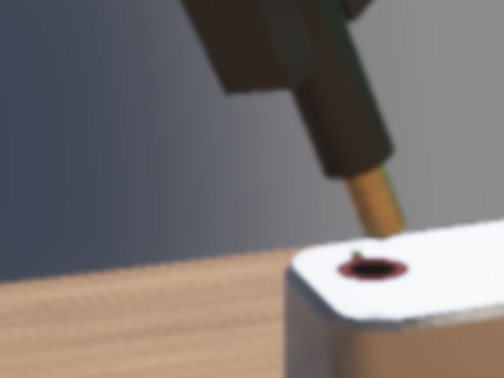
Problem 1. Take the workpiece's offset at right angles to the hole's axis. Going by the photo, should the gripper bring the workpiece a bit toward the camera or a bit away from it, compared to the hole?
A bit away from the camera, 3.6 mm.

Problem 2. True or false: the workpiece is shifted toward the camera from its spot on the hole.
True

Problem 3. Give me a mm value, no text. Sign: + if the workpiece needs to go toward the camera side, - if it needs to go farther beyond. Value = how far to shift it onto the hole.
-3.6

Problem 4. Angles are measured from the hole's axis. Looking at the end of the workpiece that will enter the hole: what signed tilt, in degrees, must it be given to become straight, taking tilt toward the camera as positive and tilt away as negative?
8°

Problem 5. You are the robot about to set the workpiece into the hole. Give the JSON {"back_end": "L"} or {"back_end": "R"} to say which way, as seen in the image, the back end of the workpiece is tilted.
{"back_end": "L"}

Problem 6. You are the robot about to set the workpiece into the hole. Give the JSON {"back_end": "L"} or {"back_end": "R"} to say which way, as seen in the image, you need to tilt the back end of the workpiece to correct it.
{"back_end": "R"}

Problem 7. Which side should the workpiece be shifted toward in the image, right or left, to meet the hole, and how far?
Left, 1.9 mm

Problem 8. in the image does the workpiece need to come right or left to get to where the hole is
left
